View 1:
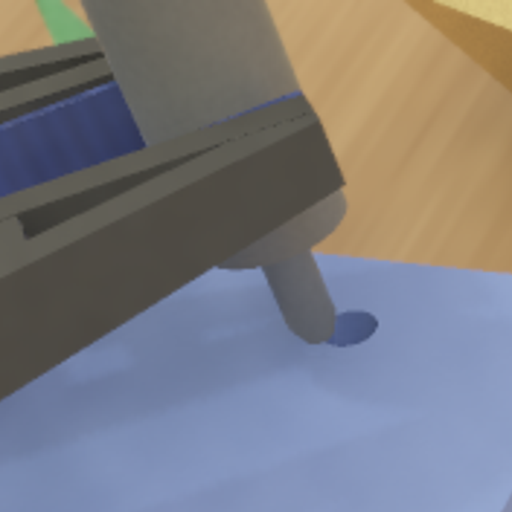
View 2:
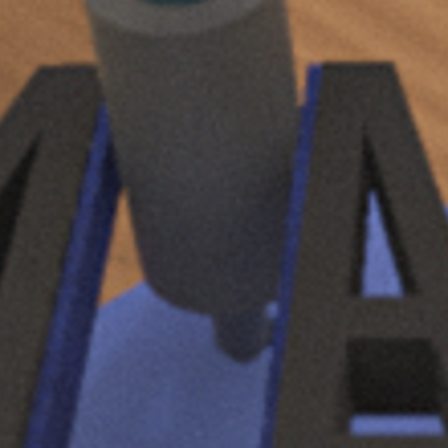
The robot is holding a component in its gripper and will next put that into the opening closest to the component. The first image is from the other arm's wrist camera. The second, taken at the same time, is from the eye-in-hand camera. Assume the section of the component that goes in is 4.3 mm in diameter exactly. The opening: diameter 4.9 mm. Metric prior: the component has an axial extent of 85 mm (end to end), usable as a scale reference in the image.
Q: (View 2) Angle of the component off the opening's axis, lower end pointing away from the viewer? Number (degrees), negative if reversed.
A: +3
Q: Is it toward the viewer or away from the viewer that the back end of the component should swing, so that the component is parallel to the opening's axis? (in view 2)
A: Away
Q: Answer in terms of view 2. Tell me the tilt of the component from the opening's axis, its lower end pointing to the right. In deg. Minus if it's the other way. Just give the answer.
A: +6
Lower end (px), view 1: (319, 335)
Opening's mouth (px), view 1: (349, 328)
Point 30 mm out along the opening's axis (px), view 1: (248, 11)
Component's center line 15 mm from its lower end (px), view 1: (252, 181)
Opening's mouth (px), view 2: (247, 330)
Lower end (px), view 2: (245, 350)
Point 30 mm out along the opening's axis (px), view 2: (248, 11)
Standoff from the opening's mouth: 0.4 mm
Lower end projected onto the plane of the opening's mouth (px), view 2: (245, 354)
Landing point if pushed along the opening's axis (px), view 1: (320, 339)
